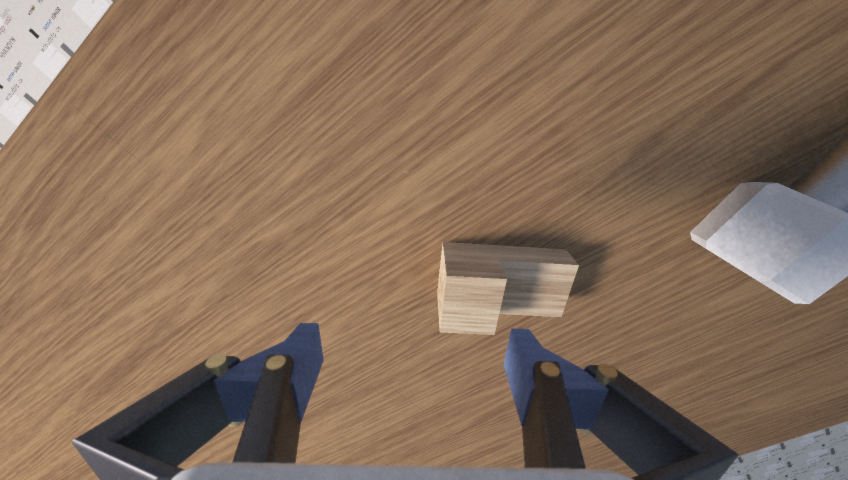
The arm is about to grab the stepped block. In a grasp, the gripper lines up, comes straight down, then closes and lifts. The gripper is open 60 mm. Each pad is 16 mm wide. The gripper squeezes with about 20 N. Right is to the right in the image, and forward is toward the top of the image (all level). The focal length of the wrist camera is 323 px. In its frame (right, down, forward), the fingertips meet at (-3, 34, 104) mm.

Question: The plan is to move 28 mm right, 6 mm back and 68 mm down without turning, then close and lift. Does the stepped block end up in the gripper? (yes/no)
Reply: yes

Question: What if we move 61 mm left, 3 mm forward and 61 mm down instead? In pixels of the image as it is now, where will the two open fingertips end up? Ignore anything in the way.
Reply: (228, 244) and (353, 248)

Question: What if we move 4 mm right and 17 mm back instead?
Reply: (339, 379) and (512, 383)

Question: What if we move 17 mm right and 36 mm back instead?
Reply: (380, 414) and (540, 418)

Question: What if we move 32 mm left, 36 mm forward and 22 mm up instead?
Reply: (113, 294) and (398, 302)

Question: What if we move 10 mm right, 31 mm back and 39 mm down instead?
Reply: (374, 329) and (500, 333)

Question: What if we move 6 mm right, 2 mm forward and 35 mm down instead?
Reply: (357, 277) and (501, 281)

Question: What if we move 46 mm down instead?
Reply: (350, 266) and (483, 270)

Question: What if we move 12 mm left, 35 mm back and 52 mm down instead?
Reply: (336, 318) and (452, 321)
